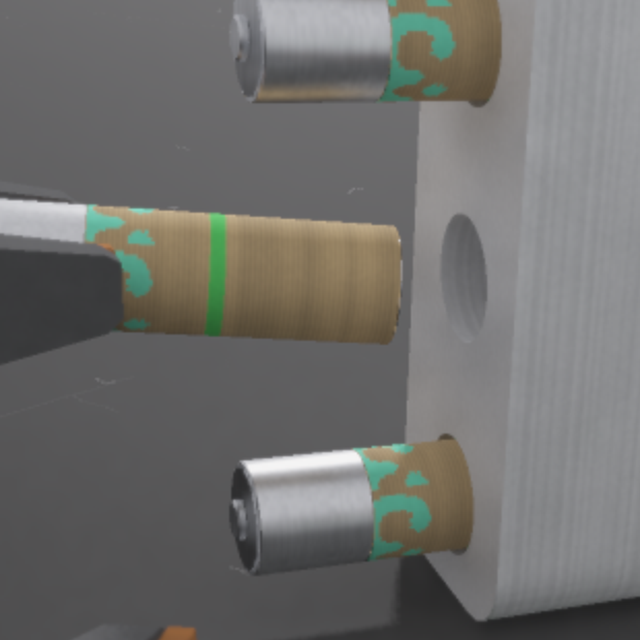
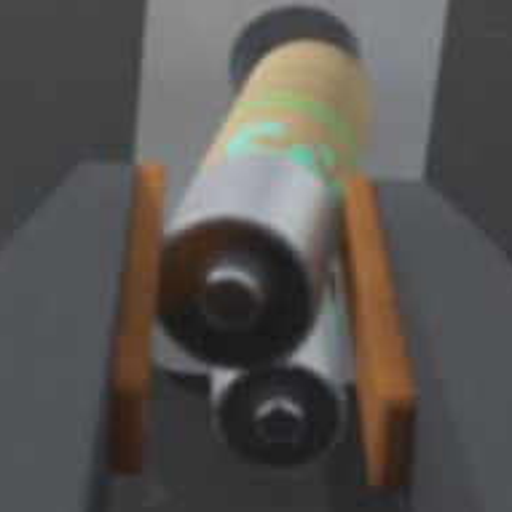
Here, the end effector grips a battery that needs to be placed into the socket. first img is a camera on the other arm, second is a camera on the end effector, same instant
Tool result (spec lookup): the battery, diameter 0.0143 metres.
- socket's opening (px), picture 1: (463, 278)
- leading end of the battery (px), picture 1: (393, 285)
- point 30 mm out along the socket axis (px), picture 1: (221, 293)
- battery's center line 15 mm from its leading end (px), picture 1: (266, 278)
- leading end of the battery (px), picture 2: (310, 101)
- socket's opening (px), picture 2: (296, 68)
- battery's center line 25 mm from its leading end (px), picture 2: (277, 182)
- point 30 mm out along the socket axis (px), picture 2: (310, 181)
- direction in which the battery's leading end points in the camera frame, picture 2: [0.23, -0.21, 0.95]
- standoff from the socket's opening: 9.5 mm
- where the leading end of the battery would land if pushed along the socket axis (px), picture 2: (306, 69)
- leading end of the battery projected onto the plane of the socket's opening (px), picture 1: (466, 280)

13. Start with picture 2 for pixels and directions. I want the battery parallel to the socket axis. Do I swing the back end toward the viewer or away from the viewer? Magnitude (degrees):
6 degrees away

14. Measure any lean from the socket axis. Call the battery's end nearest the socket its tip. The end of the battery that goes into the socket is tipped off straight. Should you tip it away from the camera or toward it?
toward

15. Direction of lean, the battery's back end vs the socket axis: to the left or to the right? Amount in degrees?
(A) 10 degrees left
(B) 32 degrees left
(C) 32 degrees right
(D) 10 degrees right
A

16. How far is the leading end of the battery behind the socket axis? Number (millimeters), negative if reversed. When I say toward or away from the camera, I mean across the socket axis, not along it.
0.2
